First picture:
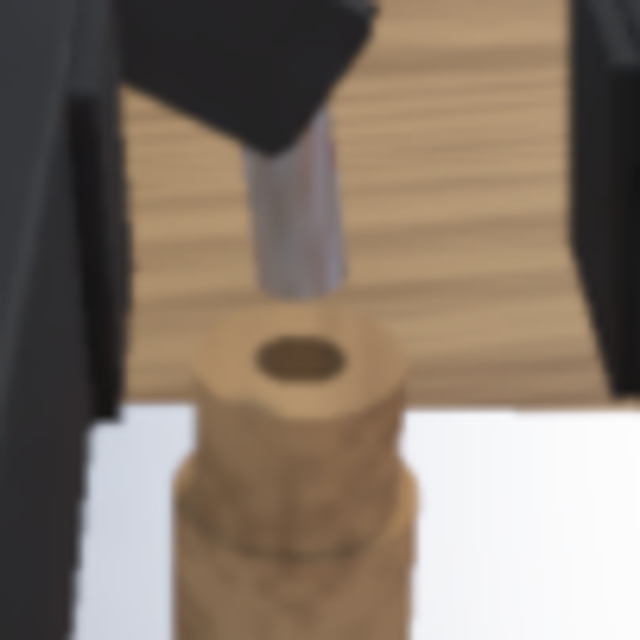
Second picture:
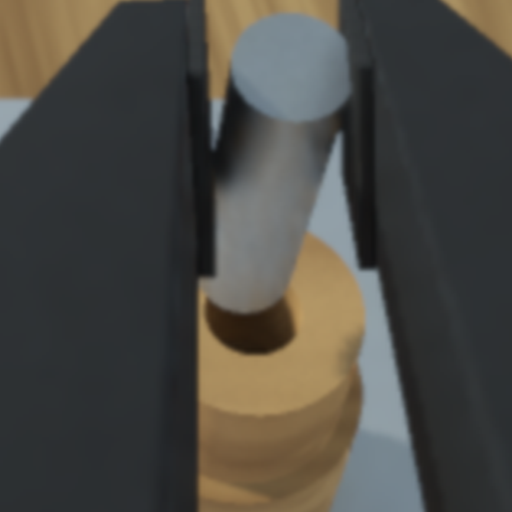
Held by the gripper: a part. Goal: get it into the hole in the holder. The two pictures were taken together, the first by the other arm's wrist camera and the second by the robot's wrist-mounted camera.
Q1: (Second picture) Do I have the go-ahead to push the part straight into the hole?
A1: Not yet. Tilt the part's back end 6.8° further from the camera, pivoting on its tip. Move the part 0.16 cm to the right. Then guide it straight in.
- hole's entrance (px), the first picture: [300, 359]
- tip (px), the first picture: [302, 277]
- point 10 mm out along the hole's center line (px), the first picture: [303, 269]
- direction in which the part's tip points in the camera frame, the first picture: [0.11, 0.87, 0.49]
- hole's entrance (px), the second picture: [253, 311]
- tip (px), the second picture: [243, 266]
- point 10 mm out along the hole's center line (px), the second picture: [264, 255]
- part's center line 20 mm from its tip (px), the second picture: [269, 162]
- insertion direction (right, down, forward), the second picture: [-0.07, 0.56, 0.83]
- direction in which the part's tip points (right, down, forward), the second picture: [-0.08, 0.45, 0.89]
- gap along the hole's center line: 0.82 cm
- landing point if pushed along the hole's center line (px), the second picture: [235, 312]
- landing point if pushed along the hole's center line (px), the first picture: [300, 350]
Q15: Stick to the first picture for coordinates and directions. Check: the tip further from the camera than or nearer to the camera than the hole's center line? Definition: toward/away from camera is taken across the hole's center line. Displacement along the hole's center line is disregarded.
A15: further
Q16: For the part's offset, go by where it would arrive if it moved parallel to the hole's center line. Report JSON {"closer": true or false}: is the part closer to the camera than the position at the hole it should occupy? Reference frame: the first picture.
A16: {"closer": false}
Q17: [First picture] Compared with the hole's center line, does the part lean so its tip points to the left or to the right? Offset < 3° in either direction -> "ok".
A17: right
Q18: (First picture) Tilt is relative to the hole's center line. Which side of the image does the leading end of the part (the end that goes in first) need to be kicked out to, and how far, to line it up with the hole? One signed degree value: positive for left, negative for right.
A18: 7.1°
